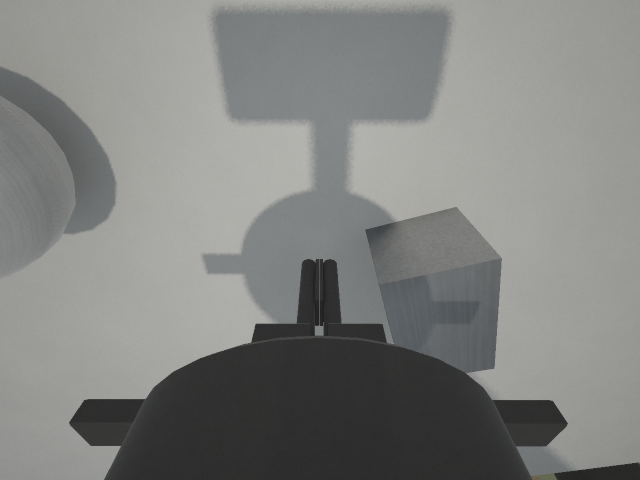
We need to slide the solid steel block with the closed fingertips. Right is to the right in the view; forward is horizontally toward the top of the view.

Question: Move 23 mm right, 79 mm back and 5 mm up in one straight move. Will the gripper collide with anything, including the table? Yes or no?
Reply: No

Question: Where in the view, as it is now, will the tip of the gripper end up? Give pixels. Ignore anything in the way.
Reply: (360, 387)

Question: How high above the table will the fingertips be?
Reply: 26 mm
